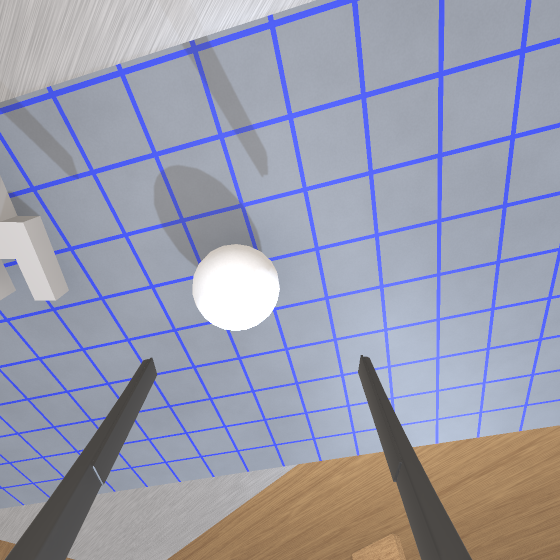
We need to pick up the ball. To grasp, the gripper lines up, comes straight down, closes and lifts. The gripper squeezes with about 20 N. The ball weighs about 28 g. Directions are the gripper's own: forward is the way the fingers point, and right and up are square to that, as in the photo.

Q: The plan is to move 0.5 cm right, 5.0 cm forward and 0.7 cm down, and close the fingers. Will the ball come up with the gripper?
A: No

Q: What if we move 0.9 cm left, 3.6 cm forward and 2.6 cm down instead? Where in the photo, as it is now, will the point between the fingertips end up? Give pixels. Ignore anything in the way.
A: (247, 353)

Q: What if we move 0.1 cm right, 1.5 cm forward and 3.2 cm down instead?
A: (263, 388)
